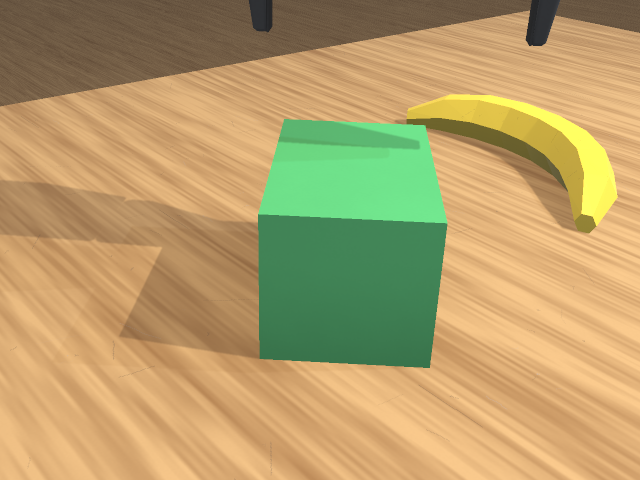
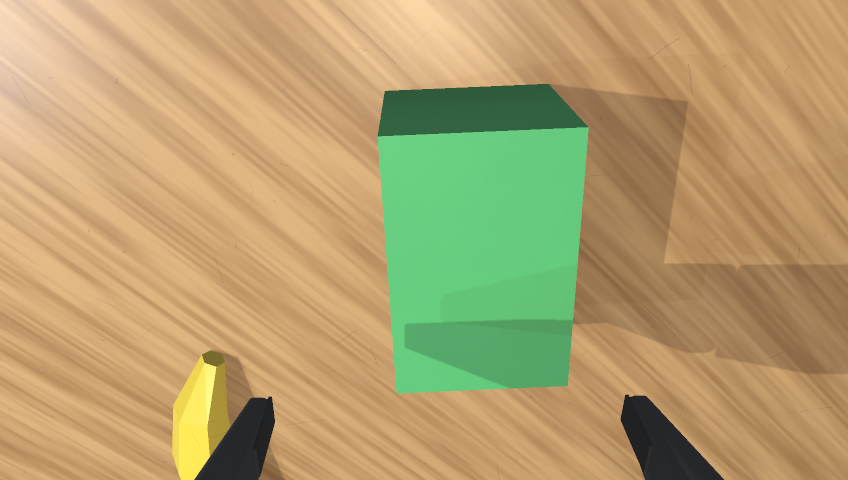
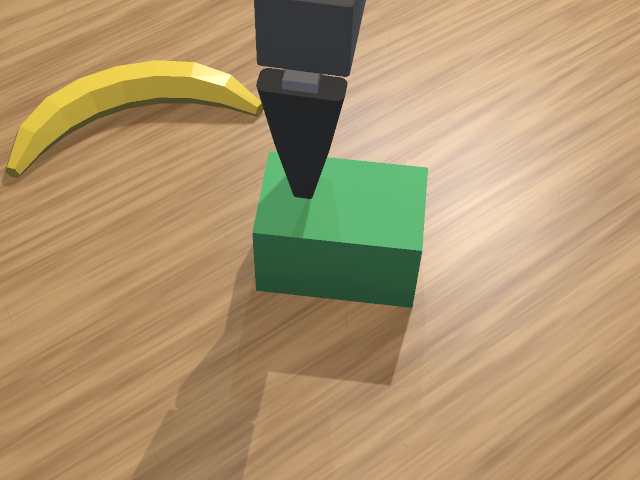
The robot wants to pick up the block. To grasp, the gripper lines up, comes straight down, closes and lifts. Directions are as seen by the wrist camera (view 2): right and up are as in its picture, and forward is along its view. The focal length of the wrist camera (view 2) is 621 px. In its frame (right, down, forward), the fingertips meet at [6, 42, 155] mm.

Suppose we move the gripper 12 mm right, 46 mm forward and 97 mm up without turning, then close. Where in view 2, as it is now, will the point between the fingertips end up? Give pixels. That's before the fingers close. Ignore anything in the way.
[479, 70]

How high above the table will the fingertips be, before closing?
11 mm

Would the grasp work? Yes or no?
Yes

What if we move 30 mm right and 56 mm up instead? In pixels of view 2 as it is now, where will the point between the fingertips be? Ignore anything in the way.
[567, 181]

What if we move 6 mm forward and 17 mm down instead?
[447, 467]
